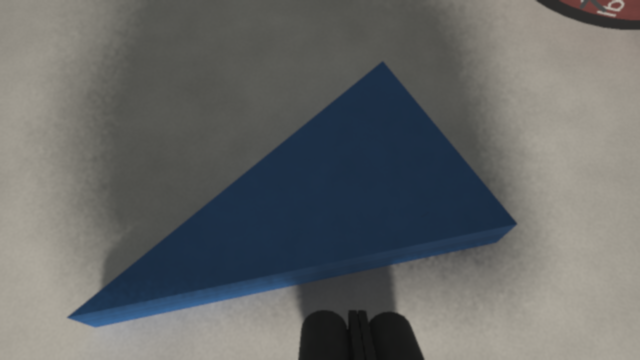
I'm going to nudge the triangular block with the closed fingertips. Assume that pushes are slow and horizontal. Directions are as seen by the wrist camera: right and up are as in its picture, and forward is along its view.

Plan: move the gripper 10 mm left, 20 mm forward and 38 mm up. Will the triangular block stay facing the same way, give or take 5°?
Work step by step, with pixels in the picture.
The push goes from (355, 338) to (315, 179).
In the picture, it goes mostly up.
The center of mass is at (335, 197). Projected to the push's height, it's at (335, 192).
The push's line passes left of the center of mass.
Pushing up, left of the center of mass, turns it clockwise.
Answer: No.
